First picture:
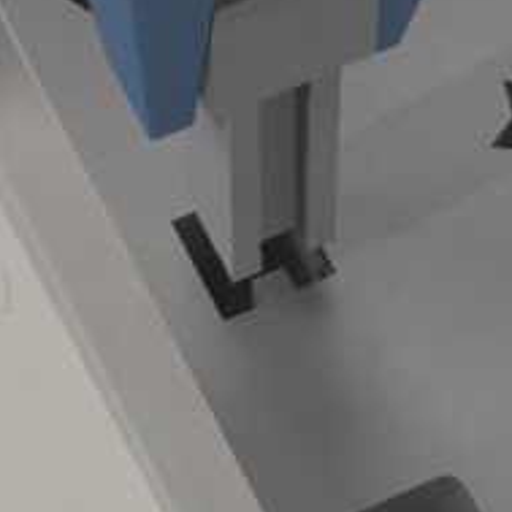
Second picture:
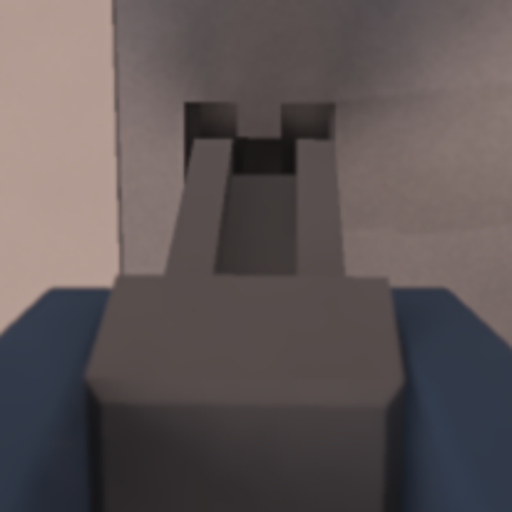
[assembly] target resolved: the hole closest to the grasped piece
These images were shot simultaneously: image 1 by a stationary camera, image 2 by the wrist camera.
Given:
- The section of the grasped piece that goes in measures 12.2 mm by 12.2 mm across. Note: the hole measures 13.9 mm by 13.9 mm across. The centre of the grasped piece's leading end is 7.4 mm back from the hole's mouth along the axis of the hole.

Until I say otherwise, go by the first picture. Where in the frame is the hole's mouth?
(253, 247)
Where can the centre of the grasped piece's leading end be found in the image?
(260, 216)
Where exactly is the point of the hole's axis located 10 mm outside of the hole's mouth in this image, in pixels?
(252, 203)
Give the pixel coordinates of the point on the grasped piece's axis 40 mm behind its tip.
(257, 16)
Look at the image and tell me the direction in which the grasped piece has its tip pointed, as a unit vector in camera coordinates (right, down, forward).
[-0.03, 0.40, 0.92]
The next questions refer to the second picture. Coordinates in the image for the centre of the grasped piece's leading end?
(264, 205)
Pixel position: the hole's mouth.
(259, 175)
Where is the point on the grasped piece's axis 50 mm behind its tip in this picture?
(247, 474)
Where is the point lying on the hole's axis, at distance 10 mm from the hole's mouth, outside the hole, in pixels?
(256, 209)
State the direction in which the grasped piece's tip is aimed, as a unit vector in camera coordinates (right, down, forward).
[0.03, -0.32, 0.95]
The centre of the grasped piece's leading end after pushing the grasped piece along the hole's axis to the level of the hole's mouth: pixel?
(265, 180)
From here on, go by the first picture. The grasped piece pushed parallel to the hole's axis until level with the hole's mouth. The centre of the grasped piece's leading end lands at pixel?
(260, 248)
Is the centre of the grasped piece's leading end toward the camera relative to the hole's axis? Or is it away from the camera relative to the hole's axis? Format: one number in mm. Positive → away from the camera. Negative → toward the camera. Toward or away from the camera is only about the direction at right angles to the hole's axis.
0
